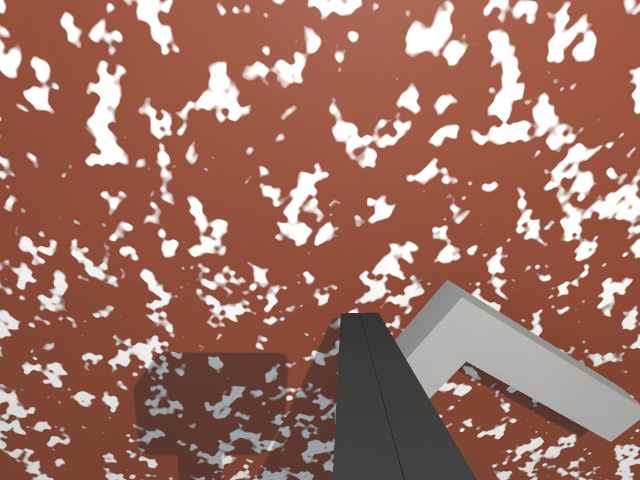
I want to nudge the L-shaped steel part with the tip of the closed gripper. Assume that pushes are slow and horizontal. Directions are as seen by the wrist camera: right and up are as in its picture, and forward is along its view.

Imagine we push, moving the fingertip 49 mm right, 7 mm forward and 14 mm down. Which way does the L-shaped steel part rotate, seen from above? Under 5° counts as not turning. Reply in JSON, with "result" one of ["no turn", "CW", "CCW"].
{"result": "CW"}

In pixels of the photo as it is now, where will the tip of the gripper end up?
(475, 350)

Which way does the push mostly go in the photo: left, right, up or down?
right

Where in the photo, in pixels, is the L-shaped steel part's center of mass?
(483, 373)

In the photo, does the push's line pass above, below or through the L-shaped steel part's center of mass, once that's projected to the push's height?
Above it

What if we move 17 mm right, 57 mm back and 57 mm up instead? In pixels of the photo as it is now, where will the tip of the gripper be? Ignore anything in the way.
(467, 124)

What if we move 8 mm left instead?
(338, 321)
